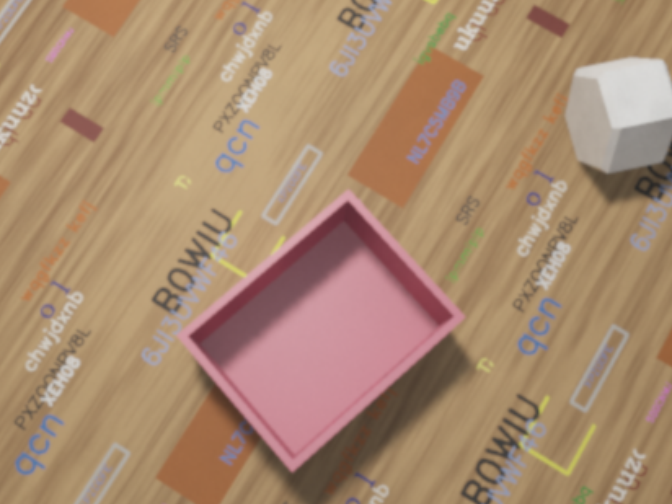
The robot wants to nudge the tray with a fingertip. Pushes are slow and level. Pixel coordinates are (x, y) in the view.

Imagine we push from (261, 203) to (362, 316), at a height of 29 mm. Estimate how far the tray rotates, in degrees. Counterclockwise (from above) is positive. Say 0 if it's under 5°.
-36
